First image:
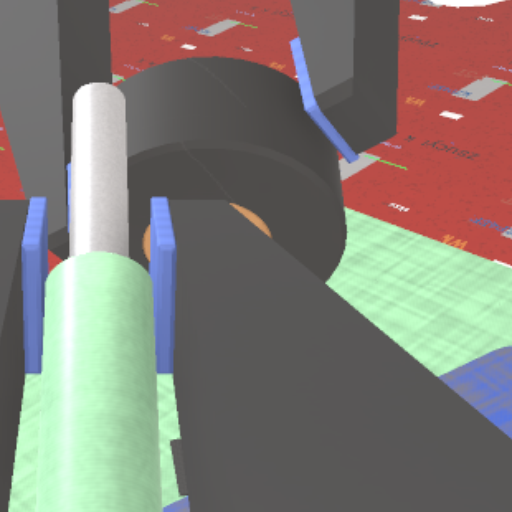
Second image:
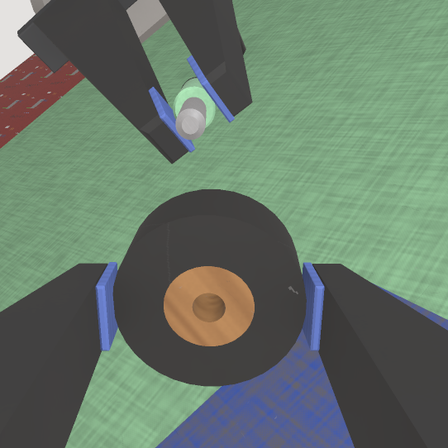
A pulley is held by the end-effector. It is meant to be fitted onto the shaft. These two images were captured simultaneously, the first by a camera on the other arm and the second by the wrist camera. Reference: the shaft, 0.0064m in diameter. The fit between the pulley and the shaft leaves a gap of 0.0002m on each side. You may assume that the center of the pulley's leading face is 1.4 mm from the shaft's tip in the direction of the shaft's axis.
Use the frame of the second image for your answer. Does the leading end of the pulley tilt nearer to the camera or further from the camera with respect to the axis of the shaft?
Nearer
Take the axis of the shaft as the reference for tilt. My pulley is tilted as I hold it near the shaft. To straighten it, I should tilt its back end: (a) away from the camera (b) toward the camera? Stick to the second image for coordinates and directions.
b
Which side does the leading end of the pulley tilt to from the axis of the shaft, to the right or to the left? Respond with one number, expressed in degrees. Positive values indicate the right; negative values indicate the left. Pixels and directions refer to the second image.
3
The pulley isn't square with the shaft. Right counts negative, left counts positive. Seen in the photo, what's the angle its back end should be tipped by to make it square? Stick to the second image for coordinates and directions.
-3°
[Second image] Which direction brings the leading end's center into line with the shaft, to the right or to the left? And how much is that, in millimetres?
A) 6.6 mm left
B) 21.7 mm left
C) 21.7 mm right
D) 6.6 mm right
A
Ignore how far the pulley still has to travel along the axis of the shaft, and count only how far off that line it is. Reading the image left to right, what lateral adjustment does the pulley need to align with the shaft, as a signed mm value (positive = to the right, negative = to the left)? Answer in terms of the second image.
-6.6 mm
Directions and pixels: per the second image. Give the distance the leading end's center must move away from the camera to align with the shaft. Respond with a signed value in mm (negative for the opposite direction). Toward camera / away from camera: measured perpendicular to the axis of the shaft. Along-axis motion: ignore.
-31.9
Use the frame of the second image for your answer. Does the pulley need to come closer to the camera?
Yes.
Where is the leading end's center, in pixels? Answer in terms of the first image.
(207, 246)
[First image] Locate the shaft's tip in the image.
(99, 95)
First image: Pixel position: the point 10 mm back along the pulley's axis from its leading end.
(207, 196)
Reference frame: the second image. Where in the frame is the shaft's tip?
(190, 125)
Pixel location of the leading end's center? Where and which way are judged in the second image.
(213, 270)
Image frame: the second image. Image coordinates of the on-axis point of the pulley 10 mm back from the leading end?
(210, 290)
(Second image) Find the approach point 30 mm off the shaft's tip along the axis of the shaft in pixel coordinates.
(183, 151)
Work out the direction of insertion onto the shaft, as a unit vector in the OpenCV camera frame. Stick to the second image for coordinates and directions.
[-0.01, -0.43, 0.91]
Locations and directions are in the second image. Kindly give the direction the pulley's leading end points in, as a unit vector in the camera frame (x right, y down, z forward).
[0.04, -0.46, 0.89]
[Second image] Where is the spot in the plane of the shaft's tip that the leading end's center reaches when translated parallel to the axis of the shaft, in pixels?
(212, 268)
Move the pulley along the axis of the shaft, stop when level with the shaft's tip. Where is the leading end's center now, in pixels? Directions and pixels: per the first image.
(207, 253)
